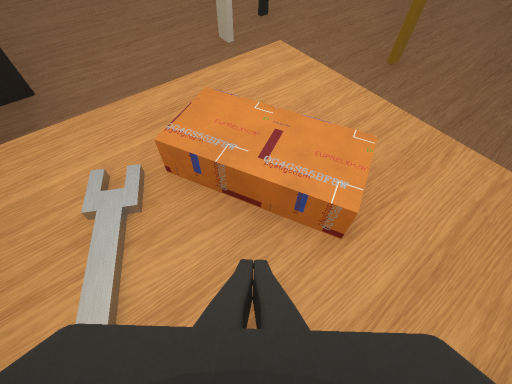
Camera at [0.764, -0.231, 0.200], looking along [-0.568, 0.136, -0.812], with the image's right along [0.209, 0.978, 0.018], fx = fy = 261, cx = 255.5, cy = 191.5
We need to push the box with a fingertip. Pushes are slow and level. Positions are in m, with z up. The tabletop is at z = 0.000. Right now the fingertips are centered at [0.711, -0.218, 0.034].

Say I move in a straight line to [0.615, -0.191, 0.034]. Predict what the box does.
It slides along with almost no turn.
